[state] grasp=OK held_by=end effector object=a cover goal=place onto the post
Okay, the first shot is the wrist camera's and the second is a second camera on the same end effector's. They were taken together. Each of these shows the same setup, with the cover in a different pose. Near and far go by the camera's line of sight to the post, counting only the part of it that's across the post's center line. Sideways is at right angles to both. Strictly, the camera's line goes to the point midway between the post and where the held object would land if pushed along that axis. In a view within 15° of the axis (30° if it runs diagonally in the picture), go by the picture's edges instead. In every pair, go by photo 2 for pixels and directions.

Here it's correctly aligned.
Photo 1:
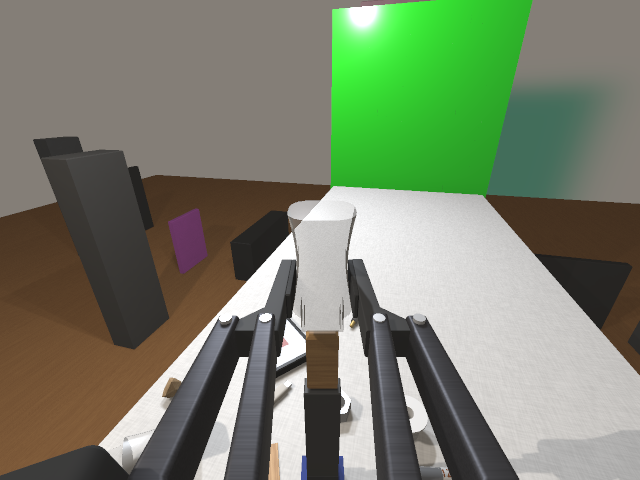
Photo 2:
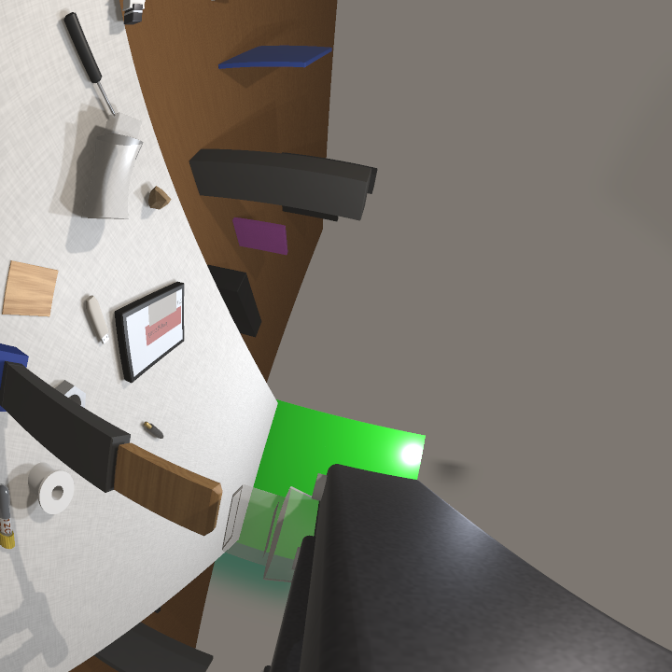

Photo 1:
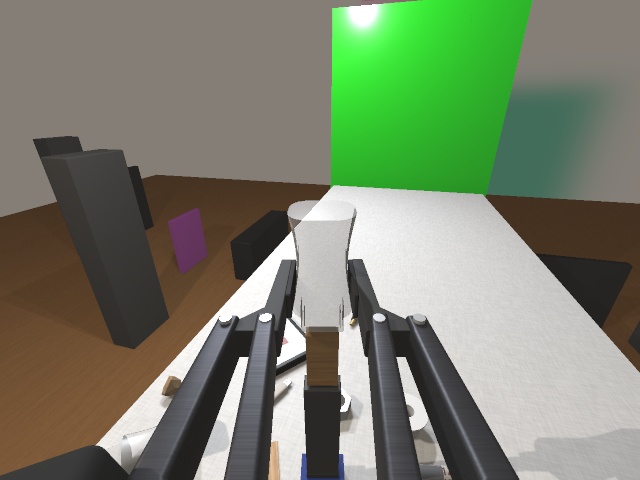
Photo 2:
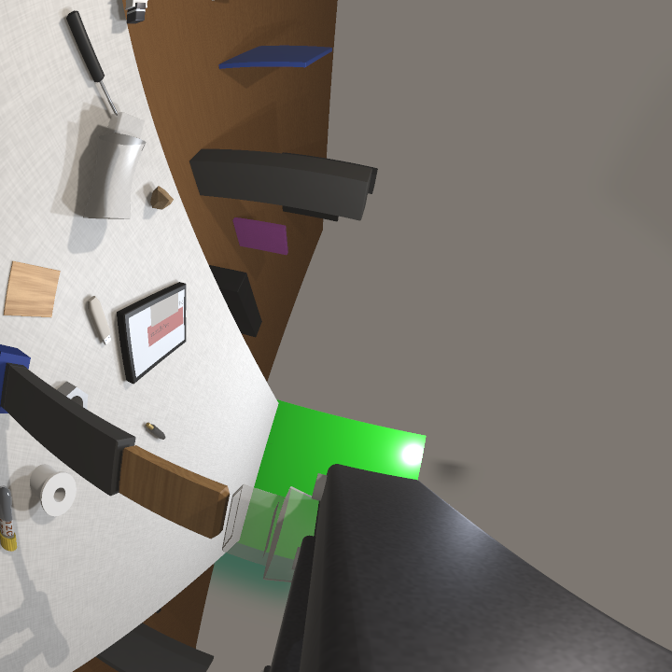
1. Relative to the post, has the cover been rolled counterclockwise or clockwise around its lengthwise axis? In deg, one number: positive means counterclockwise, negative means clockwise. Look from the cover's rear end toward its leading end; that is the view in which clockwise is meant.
0
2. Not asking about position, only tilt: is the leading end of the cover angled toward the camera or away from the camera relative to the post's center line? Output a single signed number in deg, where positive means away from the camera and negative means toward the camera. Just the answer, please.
0
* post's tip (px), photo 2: (224, 514)
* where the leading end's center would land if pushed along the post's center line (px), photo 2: (224, 514)

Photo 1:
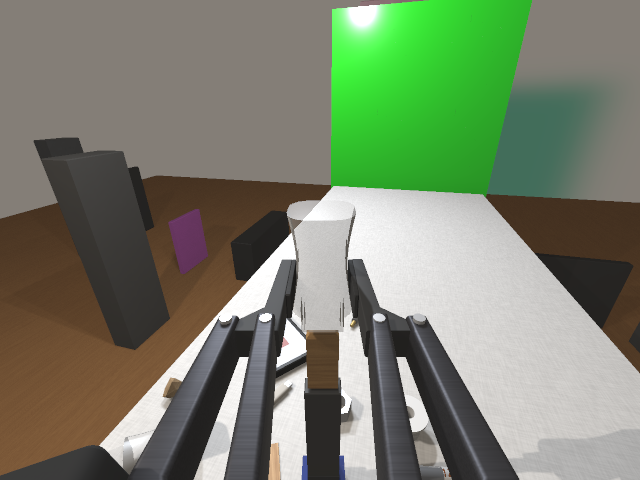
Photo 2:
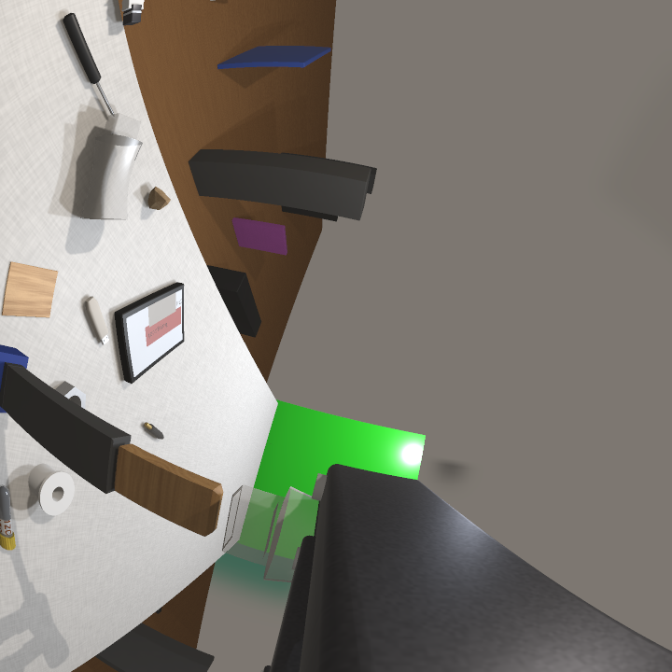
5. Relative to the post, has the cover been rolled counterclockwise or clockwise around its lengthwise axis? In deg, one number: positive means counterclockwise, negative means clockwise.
0
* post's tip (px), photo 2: (217, 512)
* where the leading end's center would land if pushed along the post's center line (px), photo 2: (217, 512)

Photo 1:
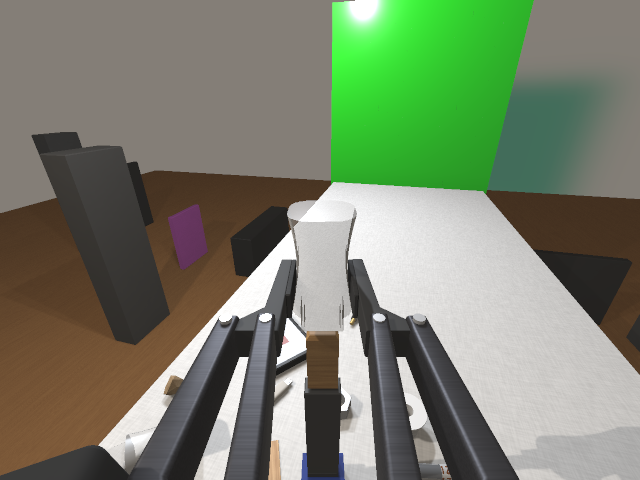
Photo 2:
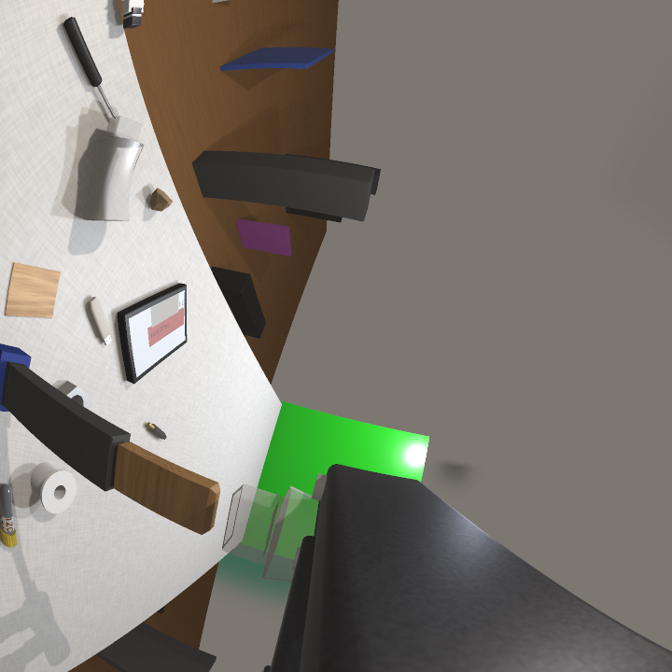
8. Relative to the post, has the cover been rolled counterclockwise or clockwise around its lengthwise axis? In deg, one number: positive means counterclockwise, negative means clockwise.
0
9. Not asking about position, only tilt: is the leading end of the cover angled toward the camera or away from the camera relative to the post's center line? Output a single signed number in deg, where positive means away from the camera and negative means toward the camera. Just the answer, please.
0
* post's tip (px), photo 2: (214, 511)
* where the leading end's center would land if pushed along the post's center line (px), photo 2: (215, 510)
